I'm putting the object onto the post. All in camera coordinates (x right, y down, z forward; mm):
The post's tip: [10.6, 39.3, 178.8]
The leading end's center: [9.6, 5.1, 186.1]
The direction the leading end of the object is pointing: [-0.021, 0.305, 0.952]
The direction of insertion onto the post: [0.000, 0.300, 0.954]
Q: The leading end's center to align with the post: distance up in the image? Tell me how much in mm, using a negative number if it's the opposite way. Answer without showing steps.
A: -34.9
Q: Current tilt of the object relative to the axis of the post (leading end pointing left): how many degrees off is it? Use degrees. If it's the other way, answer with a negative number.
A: 1
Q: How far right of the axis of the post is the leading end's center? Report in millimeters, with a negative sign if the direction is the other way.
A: -0.9
